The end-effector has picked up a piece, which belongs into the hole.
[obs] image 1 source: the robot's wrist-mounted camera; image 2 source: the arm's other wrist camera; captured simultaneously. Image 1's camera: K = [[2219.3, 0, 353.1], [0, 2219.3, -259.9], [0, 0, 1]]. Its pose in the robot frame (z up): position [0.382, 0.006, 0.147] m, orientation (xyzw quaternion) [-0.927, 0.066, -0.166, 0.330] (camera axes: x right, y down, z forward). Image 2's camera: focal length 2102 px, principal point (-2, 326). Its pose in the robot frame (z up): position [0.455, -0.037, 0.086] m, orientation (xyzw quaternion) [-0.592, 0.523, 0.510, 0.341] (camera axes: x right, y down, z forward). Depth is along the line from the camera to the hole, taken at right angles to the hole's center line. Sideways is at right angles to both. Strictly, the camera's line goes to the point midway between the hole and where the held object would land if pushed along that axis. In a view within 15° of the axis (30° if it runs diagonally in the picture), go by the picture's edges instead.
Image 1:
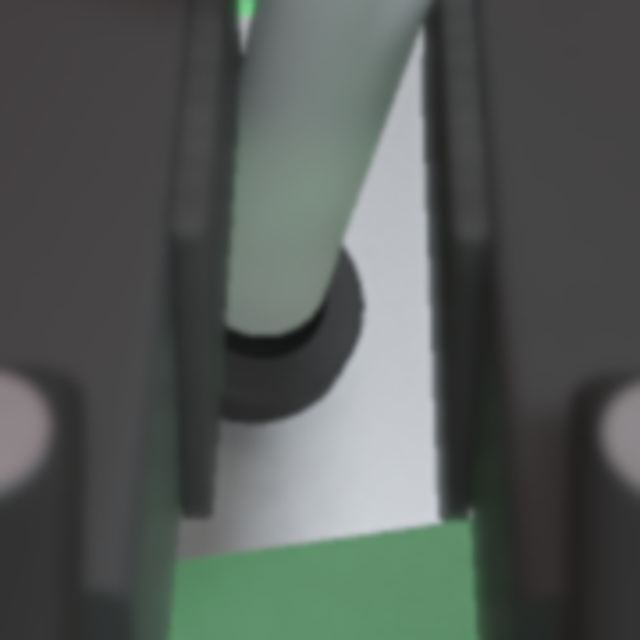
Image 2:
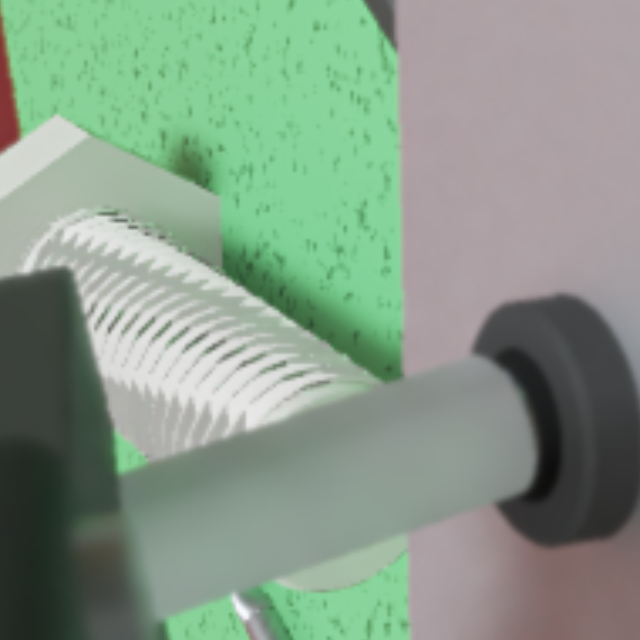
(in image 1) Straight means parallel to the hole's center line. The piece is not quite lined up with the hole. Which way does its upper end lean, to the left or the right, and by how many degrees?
To the left, 4°
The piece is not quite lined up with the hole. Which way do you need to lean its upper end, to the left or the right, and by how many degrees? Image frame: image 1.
To the right, 4°
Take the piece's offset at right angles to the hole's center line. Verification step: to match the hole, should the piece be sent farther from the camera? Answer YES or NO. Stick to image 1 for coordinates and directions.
NO
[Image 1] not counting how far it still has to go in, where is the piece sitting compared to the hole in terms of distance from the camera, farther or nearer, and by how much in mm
farther, 0.6 mm
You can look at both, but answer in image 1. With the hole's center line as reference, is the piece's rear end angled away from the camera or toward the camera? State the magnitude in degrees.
Toward, 8°
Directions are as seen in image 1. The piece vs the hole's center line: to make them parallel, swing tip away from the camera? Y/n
No
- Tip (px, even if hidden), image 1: (260, 274)
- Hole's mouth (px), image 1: (257, 290)
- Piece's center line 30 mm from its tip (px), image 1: (331, 31)
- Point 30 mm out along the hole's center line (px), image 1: (404, 2)
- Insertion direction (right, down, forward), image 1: [-0.26, 0.63, 0.73]
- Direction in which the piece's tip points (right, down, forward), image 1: [-0.14, 0.57, 0.81]
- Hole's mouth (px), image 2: (521, 425)
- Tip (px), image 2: (504, 420)
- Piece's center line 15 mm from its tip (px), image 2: (251, 507)
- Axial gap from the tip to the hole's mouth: 0.6 mm
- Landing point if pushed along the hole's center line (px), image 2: (515, 419)
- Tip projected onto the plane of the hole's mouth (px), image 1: (257, 279)
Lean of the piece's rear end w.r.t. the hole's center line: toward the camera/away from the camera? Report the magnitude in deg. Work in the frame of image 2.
Toward, 1°
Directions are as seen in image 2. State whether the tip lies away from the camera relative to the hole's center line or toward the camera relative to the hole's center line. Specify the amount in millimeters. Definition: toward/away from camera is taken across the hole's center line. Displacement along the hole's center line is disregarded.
Away, 0.6 mm
